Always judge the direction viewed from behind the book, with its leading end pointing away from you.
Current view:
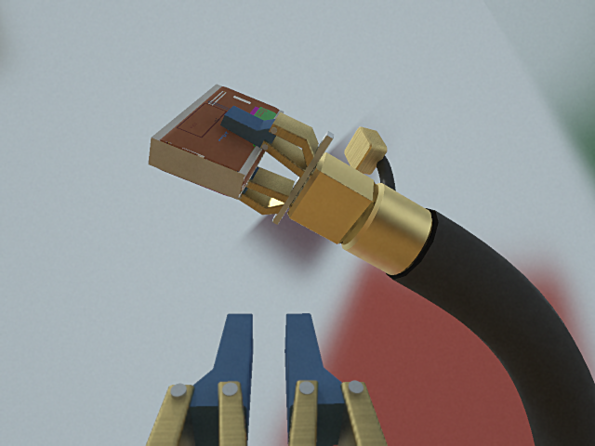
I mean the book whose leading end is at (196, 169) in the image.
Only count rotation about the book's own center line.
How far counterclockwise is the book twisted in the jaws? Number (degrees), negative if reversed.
-9
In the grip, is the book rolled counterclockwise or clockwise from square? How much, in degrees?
Clockwise, 9 degrees
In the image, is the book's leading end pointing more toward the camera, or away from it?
Toward
